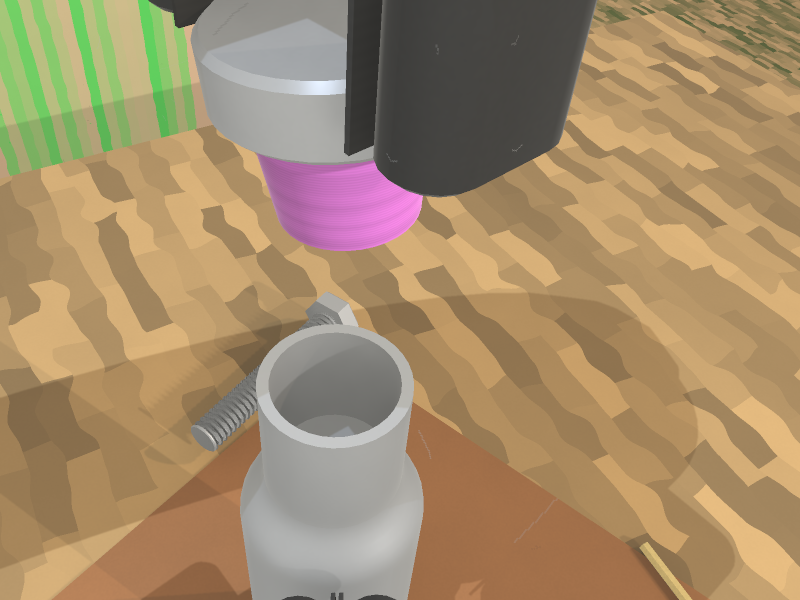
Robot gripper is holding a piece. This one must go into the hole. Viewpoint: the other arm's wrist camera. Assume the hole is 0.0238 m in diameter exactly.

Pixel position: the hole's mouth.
(335, 381)
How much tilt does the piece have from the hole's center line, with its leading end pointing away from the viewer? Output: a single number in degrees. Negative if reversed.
-1
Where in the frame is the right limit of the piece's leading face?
(421, 200)
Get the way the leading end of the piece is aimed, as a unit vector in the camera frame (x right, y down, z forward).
[0.03, 0.71, 0.70]
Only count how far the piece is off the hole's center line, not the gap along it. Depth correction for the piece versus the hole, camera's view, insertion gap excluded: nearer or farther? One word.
farther
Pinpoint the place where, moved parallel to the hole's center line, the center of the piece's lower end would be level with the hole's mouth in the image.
(342, 389)
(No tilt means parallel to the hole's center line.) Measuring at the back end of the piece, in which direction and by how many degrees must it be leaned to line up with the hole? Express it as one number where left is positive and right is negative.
-6°
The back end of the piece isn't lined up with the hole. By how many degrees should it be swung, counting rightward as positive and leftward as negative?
+6°
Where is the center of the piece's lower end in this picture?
(349, 203)
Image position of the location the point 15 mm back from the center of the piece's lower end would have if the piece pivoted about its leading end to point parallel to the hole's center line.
(352, 108)
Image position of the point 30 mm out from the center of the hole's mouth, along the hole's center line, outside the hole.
(338, 257)
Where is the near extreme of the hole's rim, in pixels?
(333, 437)
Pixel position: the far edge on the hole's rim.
(337, 332)
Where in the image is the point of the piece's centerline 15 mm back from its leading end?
(340, 107)
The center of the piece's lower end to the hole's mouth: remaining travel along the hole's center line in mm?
41.6 mm
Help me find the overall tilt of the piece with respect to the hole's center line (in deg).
6 degrees
